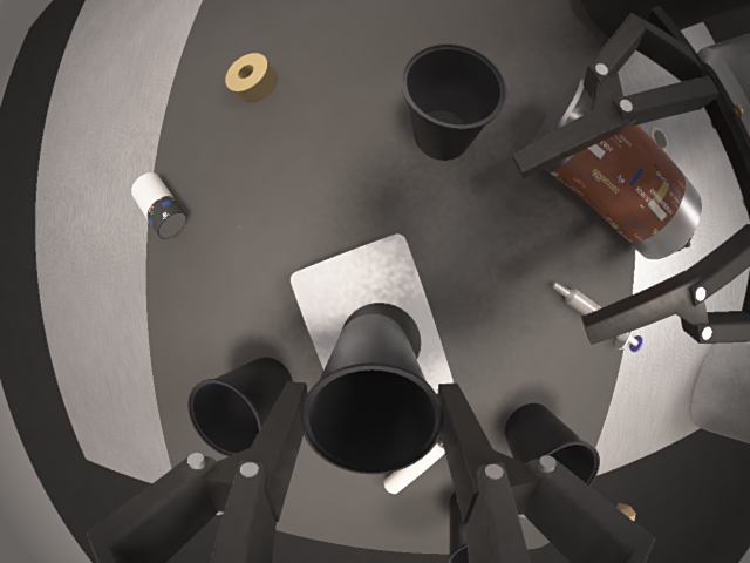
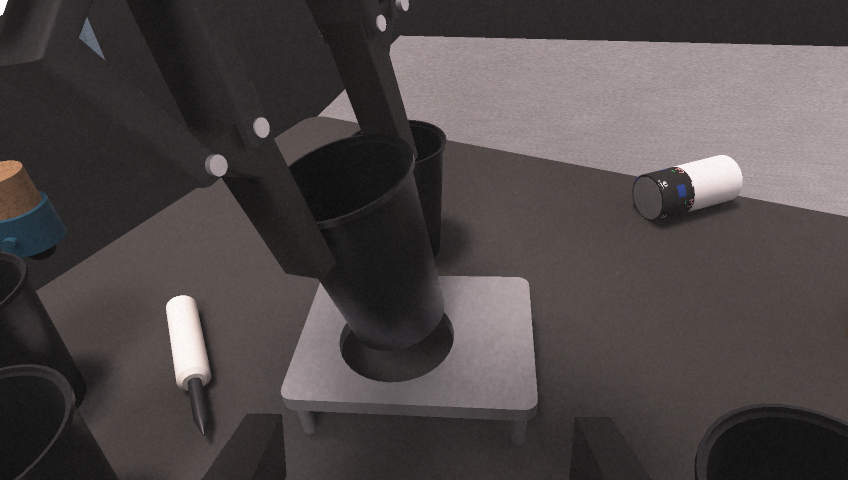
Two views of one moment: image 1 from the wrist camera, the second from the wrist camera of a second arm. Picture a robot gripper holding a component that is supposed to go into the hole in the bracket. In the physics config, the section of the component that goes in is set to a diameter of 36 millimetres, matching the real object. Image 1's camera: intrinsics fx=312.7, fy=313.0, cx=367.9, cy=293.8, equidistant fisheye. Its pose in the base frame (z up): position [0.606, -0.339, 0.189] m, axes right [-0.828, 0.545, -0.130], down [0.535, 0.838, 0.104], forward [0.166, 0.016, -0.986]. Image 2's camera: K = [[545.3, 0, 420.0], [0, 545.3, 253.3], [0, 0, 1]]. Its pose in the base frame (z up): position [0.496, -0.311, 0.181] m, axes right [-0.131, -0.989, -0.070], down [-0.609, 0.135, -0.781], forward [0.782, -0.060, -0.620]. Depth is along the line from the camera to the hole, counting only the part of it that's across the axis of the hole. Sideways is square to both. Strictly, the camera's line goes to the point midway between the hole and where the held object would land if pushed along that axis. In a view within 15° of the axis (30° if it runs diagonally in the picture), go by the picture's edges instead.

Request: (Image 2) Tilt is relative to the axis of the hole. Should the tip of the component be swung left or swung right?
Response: It should be swung left.
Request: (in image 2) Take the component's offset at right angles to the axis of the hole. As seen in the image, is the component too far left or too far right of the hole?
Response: Too far right
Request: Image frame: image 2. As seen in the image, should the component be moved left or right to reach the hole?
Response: Left
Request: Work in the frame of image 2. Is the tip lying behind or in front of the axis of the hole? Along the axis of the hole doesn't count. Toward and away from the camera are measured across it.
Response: behind
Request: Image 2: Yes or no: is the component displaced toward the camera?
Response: No
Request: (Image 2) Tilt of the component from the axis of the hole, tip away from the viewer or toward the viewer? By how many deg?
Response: 0°
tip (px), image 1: (372, 347)
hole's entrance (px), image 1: (380, 343)
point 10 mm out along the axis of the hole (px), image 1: (378, 348)
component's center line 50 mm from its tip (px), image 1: (372, 404)
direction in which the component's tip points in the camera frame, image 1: [0.02, -0.27, 0.96]
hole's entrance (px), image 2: (396, 336)
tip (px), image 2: (398, 313)
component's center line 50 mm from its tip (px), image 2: (352, 209)
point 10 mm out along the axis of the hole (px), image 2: (394, 317)
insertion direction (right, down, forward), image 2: [0.07, 0.78, 0.62]
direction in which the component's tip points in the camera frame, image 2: [0.27, 0.74, 0.62]
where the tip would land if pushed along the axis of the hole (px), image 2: (400, 331)
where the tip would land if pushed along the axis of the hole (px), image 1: (375, 342)
